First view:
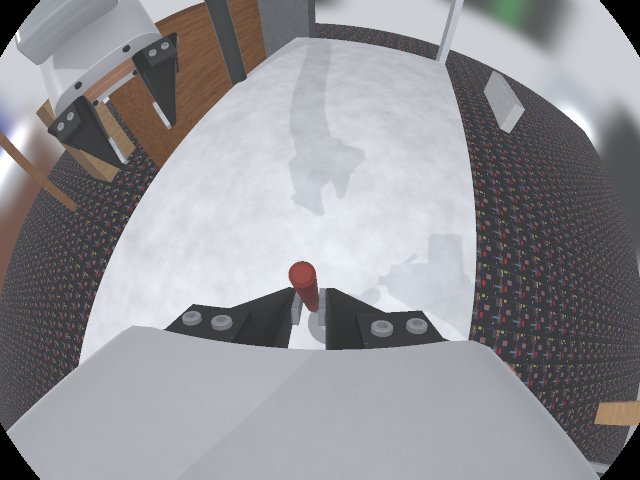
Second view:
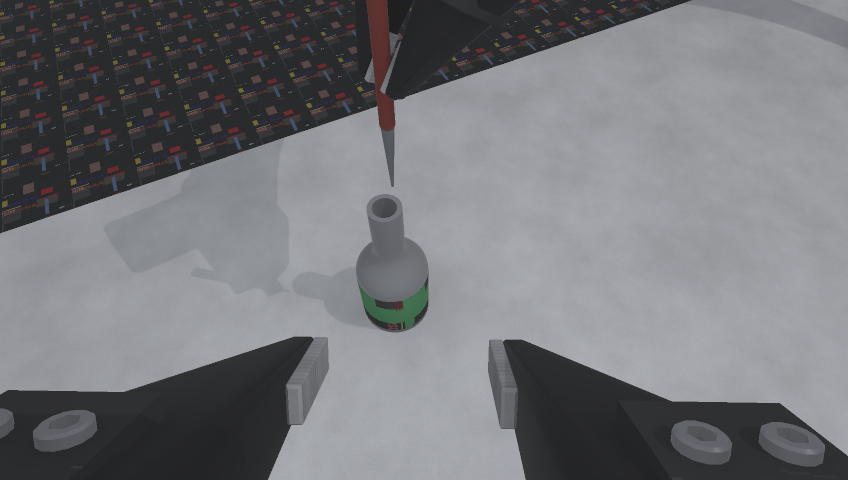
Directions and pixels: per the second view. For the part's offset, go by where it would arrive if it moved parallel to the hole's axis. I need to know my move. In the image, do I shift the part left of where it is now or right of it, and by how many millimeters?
Left of it, 5 mm
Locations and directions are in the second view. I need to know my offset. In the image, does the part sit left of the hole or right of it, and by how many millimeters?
Right of it, 5 mm
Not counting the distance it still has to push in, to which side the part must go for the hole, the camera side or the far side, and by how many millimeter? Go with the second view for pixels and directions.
To the far side, 11 mm.
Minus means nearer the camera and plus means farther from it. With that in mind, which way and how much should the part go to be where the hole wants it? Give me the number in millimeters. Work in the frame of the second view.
+11 mm
